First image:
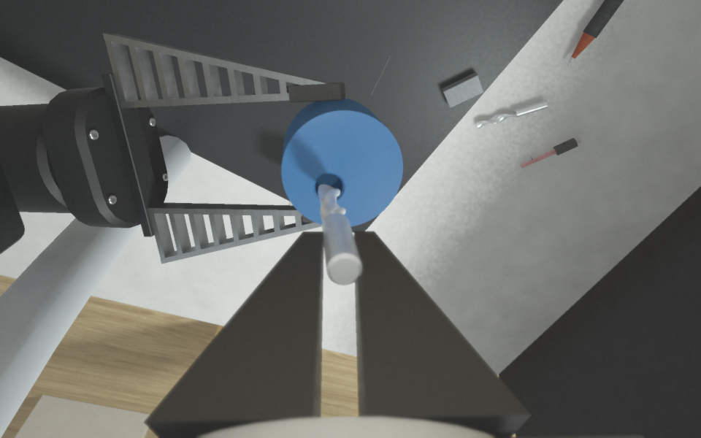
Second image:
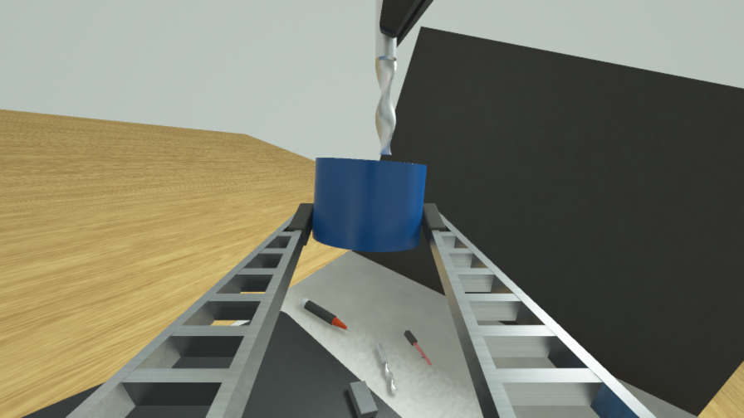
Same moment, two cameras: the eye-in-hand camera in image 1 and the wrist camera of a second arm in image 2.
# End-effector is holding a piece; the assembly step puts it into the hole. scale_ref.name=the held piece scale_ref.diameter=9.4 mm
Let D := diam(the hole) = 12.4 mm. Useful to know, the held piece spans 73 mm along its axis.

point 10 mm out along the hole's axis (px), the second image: (386, 140)
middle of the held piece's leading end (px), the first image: (328, 190)
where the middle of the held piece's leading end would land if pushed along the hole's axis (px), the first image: (328, 187)
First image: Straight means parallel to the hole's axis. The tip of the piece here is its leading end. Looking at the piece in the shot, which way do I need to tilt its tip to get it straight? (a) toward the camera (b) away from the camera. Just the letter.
a
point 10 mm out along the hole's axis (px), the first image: (330, 196)
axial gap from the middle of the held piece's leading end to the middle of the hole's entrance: 3.8 mm
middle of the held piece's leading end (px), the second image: (385, 154)
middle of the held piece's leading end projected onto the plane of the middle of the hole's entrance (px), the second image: (384, 162)
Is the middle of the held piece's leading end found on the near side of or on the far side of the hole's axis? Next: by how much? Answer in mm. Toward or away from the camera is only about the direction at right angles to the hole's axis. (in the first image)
near side, 0.2 mm
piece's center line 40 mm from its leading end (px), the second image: (385, 62)
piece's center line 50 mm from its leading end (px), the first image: (337, 236)
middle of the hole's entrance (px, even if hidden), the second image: (384, 162)
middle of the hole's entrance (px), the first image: (329, 187)
